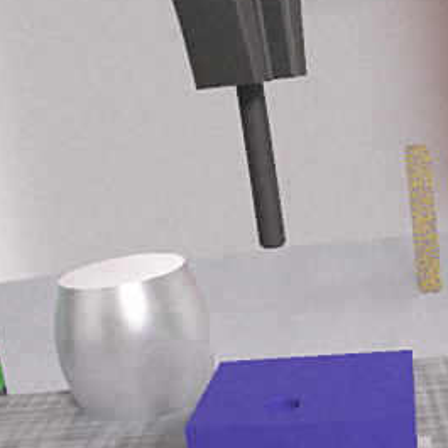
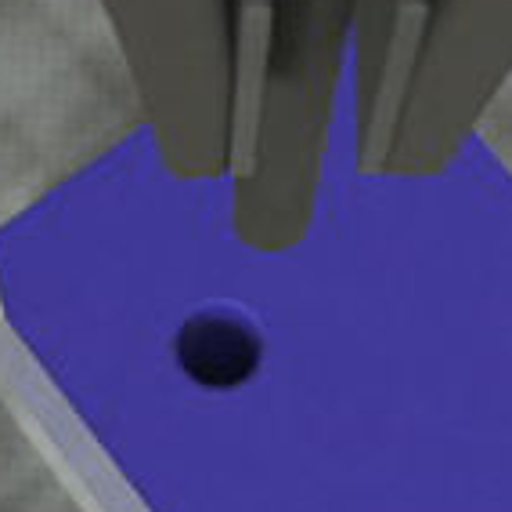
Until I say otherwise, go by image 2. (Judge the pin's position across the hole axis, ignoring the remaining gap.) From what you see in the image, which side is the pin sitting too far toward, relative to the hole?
The right
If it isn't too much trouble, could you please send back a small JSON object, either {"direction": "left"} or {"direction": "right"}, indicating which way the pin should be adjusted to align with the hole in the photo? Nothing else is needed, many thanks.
{"direction": "left"}
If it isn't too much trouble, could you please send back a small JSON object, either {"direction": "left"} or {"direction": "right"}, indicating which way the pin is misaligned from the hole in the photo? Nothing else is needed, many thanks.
{"direction": "right"}
